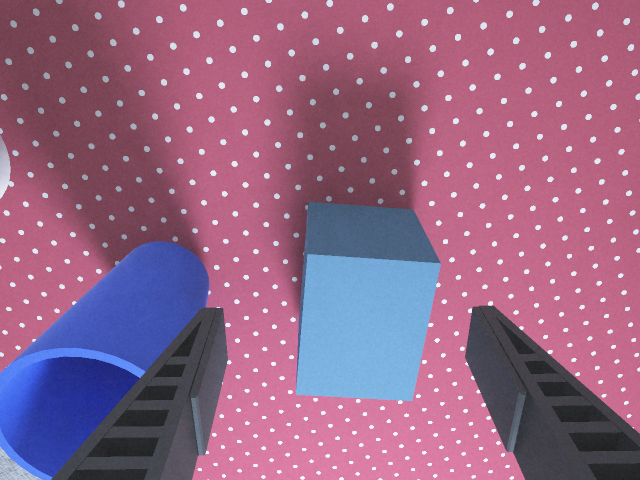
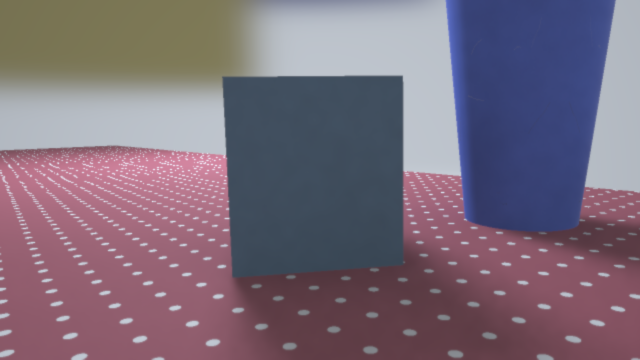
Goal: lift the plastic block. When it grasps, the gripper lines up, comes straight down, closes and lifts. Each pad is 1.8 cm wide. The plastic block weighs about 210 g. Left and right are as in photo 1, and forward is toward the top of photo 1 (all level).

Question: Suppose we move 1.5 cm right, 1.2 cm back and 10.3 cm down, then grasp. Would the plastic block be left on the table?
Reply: No.

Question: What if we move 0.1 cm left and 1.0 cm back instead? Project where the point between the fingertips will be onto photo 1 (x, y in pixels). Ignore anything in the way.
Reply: [344, 362]

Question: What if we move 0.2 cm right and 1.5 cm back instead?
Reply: [352, 374]
